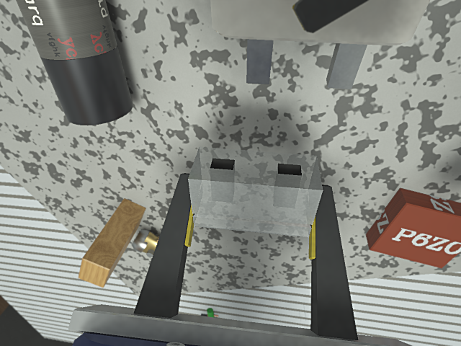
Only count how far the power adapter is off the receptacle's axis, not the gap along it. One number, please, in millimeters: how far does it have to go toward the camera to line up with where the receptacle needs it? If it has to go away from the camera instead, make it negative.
+5.7 mm
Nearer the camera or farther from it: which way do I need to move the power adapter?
Nearer the camera.
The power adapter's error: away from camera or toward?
Away from the camera.
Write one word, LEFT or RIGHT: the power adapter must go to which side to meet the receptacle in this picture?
LEFT
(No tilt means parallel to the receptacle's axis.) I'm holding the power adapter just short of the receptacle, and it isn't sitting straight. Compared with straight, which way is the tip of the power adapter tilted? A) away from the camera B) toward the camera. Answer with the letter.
A
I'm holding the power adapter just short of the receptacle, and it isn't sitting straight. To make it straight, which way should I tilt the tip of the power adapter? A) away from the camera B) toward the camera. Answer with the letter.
B
